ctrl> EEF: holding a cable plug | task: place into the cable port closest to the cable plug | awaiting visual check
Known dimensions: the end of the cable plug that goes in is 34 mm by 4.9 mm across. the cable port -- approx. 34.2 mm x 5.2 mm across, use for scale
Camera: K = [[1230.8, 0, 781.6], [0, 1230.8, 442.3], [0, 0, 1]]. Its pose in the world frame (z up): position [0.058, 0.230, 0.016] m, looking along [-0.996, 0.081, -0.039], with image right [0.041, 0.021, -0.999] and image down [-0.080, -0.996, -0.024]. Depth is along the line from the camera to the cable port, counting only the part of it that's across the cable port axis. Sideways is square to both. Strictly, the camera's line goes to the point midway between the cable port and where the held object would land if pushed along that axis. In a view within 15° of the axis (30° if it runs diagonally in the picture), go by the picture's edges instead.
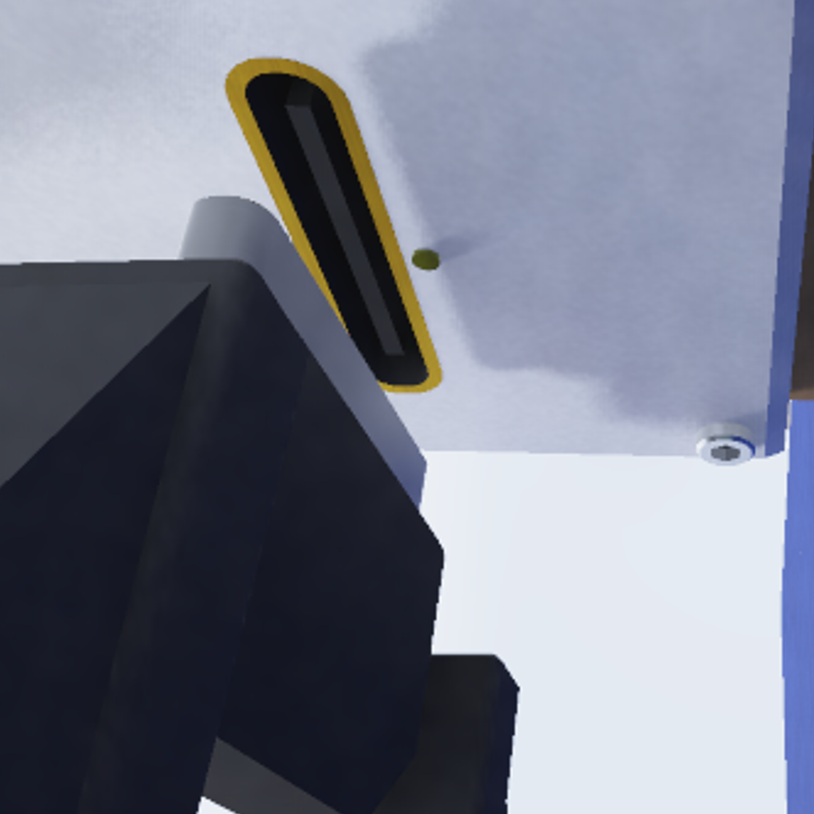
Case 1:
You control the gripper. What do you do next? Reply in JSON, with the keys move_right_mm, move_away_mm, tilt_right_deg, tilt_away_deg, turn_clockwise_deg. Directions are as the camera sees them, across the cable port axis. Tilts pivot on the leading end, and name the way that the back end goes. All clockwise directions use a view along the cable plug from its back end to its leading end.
{"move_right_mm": -0.1, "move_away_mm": 0.0, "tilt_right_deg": -1, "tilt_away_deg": -2, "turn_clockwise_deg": 5}

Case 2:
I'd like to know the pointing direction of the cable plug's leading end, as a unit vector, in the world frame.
[-0.41, 0.91, 0.00]

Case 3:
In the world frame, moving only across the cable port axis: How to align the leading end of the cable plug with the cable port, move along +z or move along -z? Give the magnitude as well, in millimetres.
+z, 0.1 mm

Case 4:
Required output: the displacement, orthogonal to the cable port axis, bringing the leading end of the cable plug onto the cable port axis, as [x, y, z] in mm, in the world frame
[0.0, 0.0, 0.1]

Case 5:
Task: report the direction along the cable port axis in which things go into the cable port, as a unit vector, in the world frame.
[-0.44, 0.90, 0.00]

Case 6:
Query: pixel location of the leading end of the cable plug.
[328, 356]

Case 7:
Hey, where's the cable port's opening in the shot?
[350, 255]

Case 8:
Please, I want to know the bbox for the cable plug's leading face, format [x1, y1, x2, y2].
[179, 194, 433, 469]

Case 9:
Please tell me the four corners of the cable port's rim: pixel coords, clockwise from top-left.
[235, 74], [322, 77], [433, 384], [370, 383]

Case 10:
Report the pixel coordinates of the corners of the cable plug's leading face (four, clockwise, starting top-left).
[179, 196], [265, 194], [433, 469], [372, 469]

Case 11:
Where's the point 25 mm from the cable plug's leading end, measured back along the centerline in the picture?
[250, 717]

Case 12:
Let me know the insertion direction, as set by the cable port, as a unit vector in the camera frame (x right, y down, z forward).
[0.00, -0.86, 0.51]

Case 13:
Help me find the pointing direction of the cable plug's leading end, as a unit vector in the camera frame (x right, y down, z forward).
[0.00, -0.88, 0.48]

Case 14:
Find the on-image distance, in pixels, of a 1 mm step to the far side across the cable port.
8.4

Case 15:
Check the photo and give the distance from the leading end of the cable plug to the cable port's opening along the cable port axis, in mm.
8.8 mm

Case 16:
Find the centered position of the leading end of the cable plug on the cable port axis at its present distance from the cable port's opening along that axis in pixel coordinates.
[327, 356]

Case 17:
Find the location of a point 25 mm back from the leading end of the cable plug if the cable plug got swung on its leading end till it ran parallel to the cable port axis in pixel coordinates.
[247, 713]

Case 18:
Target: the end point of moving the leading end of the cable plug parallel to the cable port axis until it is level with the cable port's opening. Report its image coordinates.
[351, 255]
